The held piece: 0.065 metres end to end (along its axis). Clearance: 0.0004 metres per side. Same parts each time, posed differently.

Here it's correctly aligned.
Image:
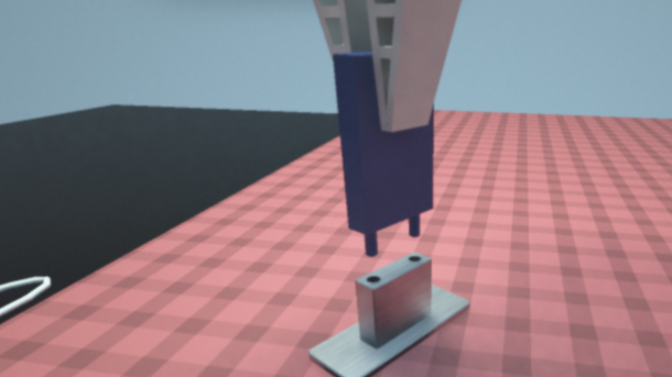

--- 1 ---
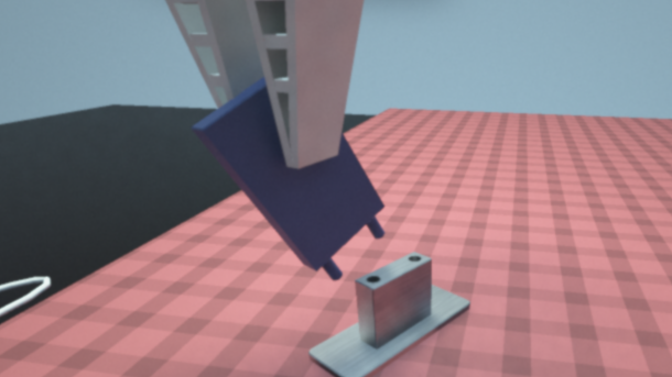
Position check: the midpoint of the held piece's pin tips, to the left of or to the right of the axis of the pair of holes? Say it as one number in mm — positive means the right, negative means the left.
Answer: -13.1

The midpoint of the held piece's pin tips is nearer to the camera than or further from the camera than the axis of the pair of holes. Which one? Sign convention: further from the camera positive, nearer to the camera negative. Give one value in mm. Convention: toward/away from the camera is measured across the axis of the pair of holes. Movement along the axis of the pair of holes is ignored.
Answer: -2.6

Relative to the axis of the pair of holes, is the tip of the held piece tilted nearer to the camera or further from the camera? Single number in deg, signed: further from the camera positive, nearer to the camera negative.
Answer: 12

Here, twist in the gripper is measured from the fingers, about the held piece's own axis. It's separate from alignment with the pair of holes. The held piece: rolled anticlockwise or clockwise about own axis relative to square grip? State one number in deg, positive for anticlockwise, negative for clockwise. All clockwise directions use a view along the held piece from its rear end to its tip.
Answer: -14
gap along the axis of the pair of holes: 7.5 mm

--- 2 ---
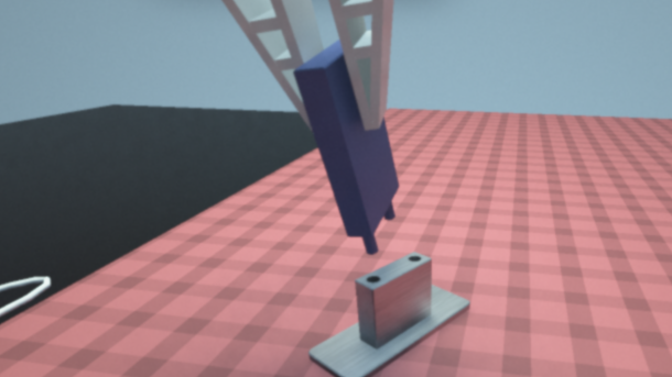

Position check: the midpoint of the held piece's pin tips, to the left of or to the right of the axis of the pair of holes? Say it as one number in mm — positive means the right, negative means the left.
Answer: -4.5

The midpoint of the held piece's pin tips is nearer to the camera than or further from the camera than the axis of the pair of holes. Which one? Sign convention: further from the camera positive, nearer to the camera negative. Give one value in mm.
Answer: 5.3

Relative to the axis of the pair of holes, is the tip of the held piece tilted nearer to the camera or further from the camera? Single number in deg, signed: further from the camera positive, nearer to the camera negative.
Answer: 9

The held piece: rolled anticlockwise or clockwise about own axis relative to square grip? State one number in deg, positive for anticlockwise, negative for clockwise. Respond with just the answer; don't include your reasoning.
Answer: -9
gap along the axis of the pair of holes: 12.3 mm

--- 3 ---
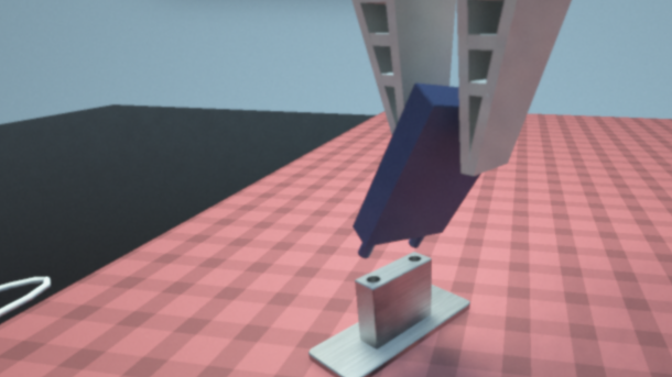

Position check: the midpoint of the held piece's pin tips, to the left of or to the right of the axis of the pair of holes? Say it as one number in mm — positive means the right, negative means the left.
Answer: -1.9

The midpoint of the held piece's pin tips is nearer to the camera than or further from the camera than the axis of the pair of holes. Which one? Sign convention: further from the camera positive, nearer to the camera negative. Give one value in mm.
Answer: -2.9

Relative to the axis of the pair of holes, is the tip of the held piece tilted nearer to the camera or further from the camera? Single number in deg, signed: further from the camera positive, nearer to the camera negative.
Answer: 22

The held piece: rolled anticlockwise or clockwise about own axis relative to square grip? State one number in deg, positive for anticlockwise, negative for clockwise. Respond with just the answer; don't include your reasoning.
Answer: -10
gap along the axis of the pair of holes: 9.7 mm
